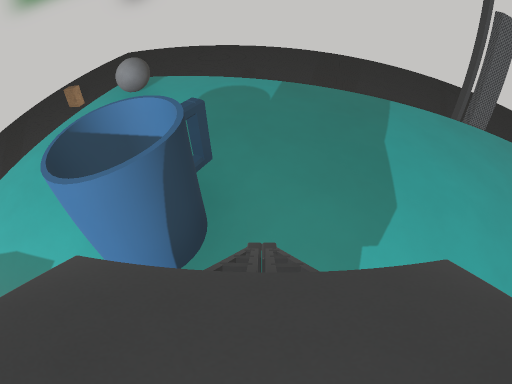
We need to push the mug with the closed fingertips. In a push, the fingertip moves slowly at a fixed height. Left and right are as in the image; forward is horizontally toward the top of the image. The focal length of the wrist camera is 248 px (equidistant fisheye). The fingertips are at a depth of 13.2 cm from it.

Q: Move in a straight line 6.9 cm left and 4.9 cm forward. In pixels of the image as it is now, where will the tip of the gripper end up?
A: (162, 195)

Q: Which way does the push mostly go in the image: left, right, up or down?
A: left

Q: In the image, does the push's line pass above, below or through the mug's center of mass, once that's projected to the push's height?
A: Above it

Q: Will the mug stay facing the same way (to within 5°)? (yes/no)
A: no

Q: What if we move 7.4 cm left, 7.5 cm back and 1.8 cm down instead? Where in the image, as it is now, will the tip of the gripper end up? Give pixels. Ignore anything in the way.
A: (124, 382)

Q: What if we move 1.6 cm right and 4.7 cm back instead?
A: (298, 341)
